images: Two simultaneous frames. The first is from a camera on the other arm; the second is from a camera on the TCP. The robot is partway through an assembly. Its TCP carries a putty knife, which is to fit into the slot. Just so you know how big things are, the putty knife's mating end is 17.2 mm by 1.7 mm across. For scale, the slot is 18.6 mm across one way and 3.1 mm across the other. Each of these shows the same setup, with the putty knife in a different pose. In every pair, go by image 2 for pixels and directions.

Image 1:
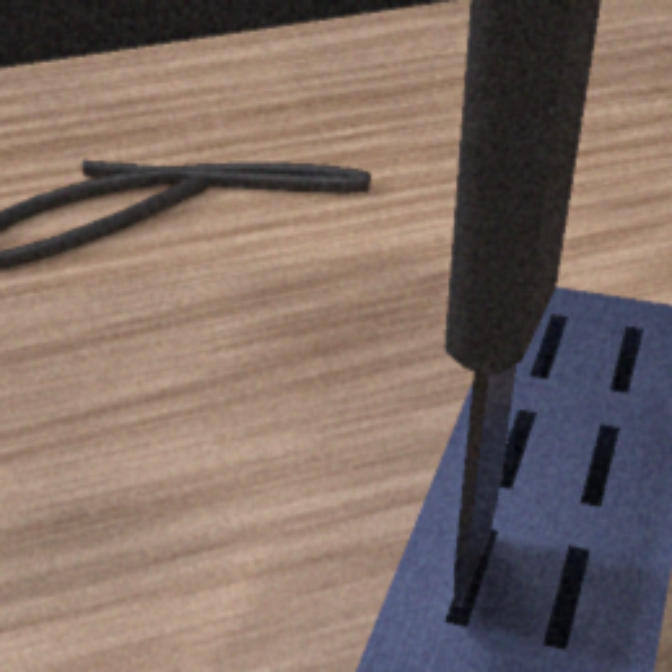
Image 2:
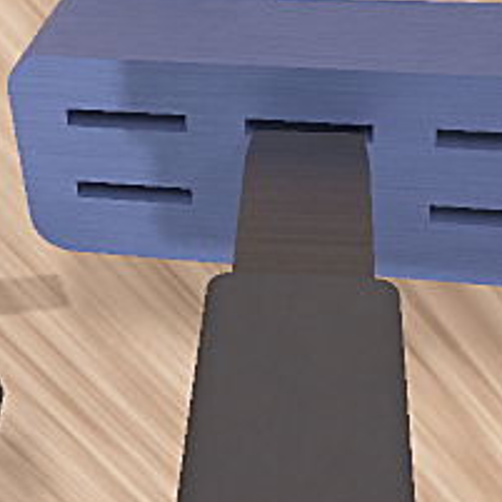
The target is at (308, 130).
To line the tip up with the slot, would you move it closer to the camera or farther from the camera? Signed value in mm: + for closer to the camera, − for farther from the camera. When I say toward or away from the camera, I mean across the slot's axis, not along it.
0.0
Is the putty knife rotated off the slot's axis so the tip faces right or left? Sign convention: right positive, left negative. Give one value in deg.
-6.0

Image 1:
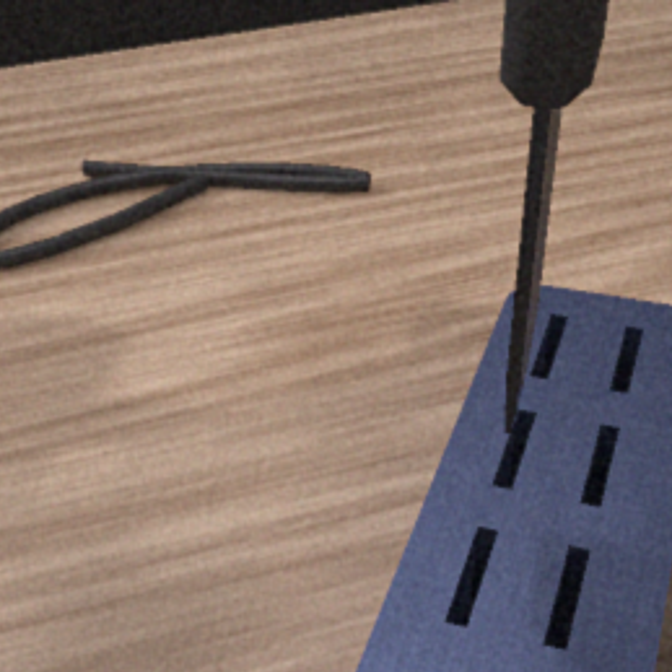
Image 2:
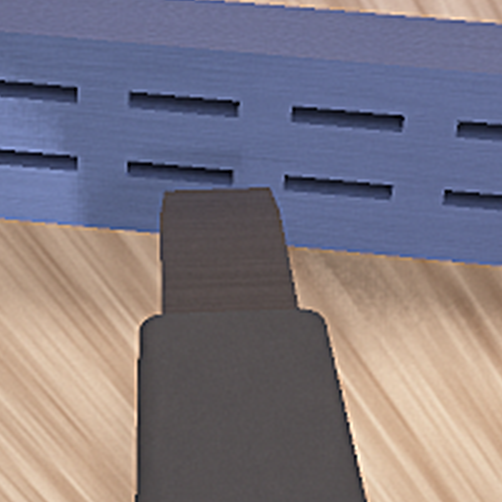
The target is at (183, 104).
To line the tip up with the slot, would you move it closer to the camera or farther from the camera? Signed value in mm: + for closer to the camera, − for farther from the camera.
+1.1
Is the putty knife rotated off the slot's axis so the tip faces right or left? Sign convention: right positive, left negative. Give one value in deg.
-7.0

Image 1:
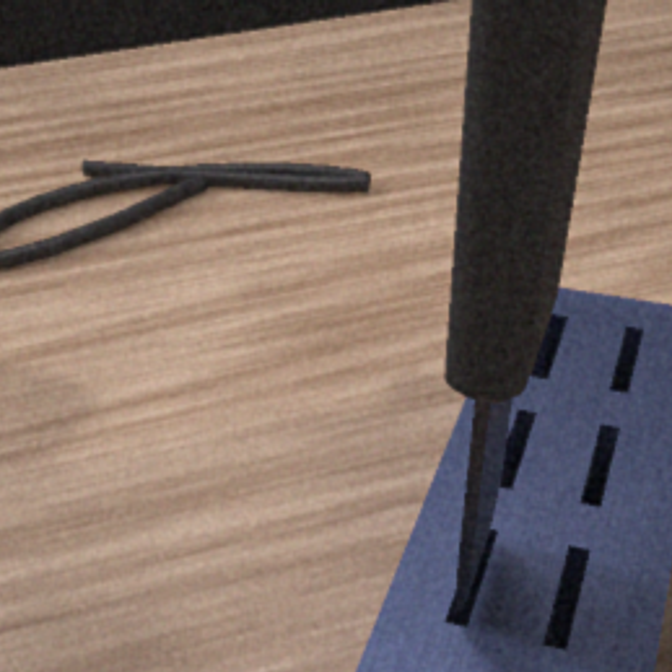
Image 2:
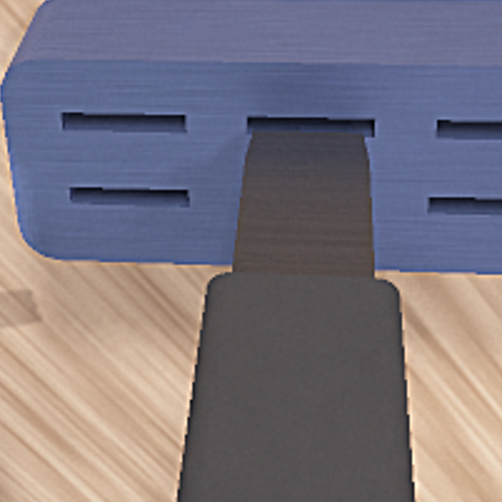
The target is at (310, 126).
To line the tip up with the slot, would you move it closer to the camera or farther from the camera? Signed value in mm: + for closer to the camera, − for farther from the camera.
+0.2
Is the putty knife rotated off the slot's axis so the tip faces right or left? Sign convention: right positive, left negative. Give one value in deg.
+0.5
